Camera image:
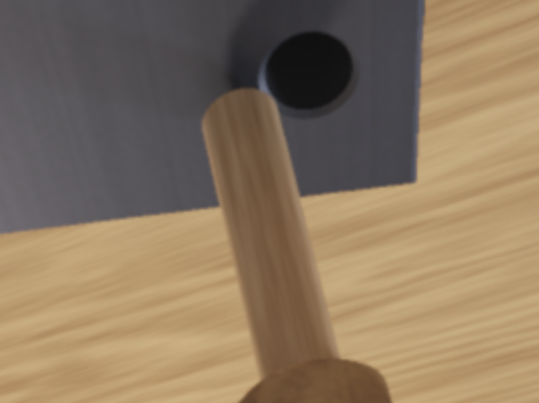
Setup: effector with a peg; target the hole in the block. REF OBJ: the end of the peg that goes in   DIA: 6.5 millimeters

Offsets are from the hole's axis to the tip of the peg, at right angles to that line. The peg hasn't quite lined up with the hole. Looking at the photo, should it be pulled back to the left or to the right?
It should be pulled back to the right.
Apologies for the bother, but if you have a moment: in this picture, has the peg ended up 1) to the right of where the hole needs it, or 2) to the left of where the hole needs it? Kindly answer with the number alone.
2
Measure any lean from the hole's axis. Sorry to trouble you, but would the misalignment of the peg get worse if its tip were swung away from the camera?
No
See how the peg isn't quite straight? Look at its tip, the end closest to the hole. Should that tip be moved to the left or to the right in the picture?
Right
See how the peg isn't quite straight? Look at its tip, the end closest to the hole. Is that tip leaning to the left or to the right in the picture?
Left
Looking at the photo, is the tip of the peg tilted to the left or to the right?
To the left.
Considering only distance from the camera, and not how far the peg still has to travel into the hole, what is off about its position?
It is too far from the camera
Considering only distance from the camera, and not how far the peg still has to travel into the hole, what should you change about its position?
Move it closer to the camera
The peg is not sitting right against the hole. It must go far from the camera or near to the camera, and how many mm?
Near to the camera, by 1.5 mm.
